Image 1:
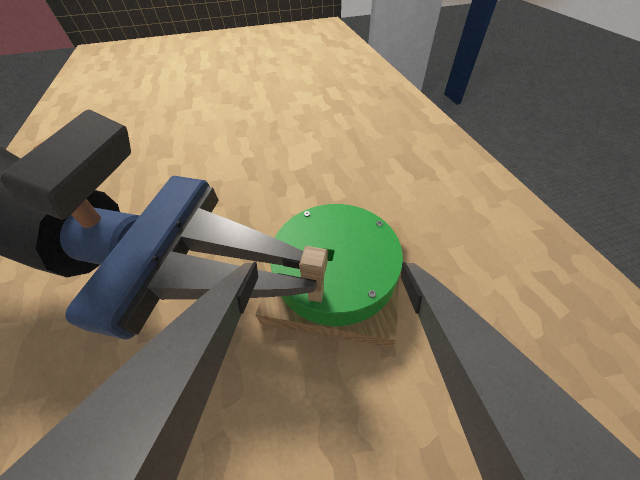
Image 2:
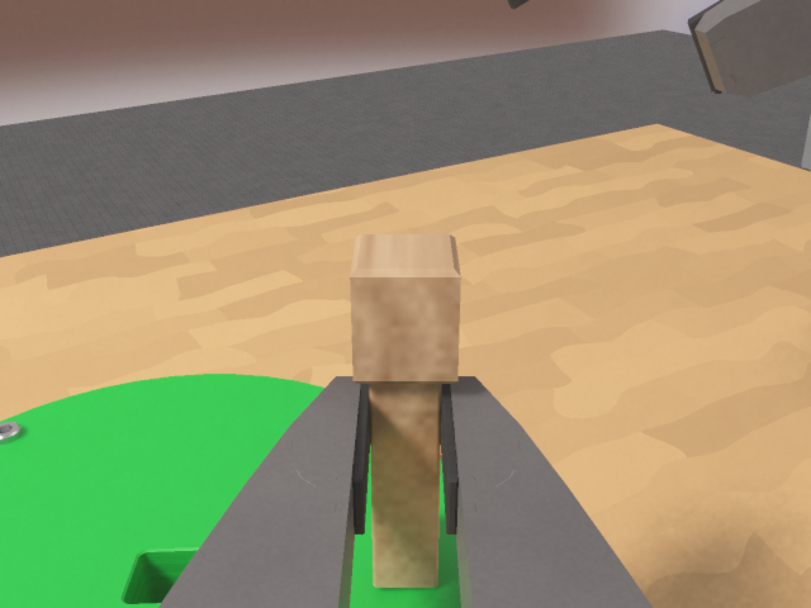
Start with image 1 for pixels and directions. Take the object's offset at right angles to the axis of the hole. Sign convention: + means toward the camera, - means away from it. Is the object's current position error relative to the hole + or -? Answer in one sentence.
The error is +.

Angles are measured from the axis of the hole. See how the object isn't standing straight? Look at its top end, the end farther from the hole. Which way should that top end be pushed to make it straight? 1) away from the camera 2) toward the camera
1

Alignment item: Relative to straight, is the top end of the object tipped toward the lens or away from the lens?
The top end is tipped 2° toward the lens.

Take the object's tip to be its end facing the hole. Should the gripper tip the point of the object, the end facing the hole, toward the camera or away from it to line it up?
Toward the camera

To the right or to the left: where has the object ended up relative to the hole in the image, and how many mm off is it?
To the left, 12 mm
